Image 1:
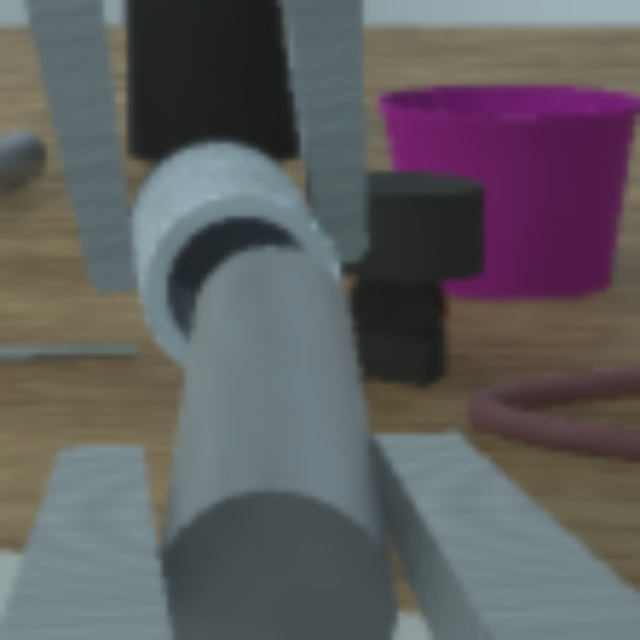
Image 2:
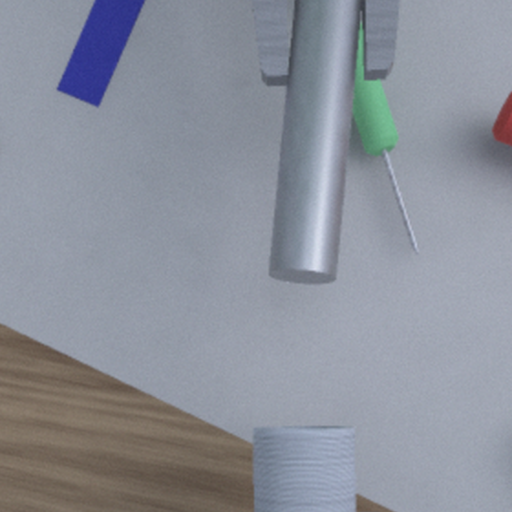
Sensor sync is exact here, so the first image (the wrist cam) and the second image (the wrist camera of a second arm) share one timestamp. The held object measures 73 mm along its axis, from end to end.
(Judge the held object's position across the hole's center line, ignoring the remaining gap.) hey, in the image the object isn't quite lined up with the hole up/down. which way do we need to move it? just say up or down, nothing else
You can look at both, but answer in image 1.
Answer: down

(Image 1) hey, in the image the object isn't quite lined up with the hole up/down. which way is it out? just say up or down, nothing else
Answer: up

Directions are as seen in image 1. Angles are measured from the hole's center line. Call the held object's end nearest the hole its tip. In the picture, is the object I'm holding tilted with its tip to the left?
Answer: No

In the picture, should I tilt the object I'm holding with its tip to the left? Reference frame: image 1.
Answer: Yes

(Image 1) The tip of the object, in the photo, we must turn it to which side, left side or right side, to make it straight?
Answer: left
